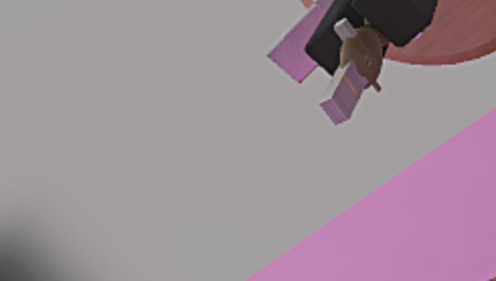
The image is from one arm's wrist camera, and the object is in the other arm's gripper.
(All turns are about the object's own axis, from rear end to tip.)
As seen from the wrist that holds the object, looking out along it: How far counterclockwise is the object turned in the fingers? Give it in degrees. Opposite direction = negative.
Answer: 13

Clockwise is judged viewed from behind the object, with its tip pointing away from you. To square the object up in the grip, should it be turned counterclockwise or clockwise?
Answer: Clockwise
